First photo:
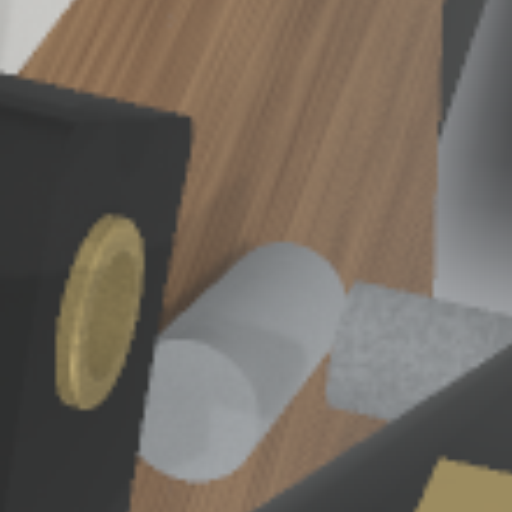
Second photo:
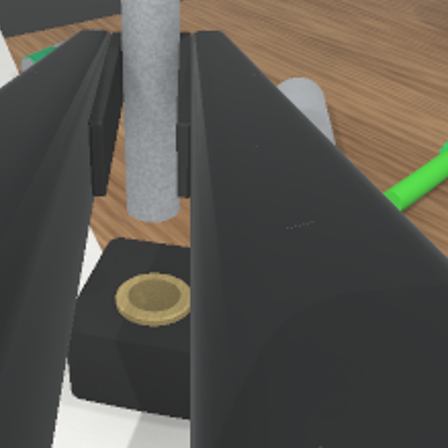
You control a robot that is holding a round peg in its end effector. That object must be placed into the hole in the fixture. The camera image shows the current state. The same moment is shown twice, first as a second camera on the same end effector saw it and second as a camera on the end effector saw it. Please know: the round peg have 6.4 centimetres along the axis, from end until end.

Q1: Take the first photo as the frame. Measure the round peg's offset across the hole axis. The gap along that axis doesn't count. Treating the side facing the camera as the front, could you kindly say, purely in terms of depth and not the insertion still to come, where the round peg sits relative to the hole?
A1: Behind it
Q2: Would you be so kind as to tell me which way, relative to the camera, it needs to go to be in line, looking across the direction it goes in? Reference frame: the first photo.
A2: Toward the camera
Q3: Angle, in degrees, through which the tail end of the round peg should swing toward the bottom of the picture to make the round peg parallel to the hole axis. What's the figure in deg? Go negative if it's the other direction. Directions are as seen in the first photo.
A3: 0
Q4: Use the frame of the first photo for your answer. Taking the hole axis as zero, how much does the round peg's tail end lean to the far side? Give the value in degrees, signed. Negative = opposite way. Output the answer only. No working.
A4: 0
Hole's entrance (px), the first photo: (111, 315)
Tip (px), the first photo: (344, 343)
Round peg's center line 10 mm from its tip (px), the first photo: (458, 370)
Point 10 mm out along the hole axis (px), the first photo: (223, 343)
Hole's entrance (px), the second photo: (154, 295)
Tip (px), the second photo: (153, 207)
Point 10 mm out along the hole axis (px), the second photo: (153, 258)
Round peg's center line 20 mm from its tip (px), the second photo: (151, 122)
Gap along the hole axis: 19.2 mm
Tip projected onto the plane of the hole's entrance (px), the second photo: (154, 279)
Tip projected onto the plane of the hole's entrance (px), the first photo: (133, 293)
